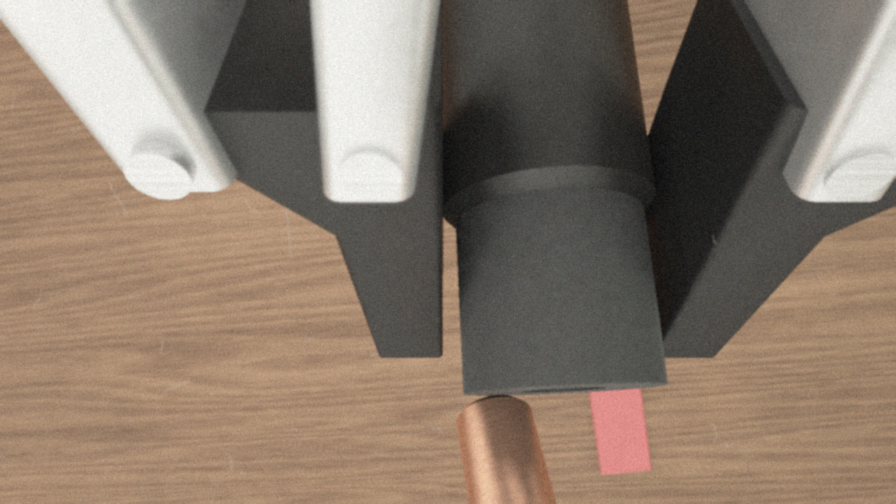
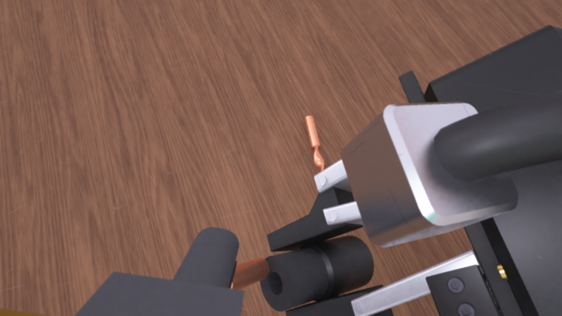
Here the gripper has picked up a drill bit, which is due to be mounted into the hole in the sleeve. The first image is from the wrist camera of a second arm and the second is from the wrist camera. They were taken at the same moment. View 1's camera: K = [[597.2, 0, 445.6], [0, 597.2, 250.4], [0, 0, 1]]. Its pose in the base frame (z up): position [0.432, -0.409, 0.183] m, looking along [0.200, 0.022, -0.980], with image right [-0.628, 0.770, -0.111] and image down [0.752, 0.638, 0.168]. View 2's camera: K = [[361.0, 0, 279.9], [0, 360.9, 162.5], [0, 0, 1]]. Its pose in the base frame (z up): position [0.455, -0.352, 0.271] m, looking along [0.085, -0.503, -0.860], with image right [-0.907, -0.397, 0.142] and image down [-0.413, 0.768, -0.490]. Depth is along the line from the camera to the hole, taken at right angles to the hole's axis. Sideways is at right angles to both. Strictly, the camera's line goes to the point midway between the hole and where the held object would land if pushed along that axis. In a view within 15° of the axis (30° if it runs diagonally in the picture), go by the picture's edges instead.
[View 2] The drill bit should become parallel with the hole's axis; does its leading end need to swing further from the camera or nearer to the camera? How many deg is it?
Nearer, 30°

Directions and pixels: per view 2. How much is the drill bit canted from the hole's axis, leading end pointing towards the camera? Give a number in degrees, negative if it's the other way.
-30

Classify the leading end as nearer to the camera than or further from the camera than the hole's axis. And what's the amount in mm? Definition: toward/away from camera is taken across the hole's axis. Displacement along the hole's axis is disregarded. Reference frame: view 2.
Further, 5.0 mm

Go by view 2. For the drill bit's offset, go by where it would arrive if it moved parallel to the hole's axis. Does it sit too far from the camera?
Yes.

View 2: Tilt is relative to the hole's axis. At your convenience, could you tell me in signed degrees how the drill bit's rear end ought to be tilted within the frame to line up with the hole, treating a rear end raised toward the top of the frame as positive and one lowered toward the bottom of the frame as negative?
+4°

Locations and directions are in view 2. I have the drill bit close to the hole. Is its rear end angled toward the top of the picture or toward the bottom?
Bottom

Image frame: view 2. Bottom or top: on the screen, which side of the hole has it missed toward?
top

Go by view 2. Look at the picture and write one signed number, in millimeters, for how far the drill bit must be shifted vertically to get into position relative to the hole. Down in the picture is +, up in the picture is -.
+7.4 mm
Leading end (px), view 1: (492, 411)
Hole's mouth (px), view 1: (562, 390)
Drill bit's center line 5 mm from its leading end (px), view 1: (501, 451)
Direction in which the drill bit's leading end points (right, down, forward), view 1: [-0.13, -0.69, 0.71]
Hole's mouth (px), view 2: (275, 283)
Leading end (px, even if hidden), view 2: (260, 268)
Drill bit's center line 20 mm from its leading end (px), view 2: (238, 276)
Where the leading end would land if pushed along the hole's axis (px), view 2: (264, 267)
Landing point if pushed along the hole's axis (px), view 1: (491, 394)

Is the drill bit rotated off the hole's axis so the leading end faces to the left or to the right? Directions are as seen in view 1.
Left
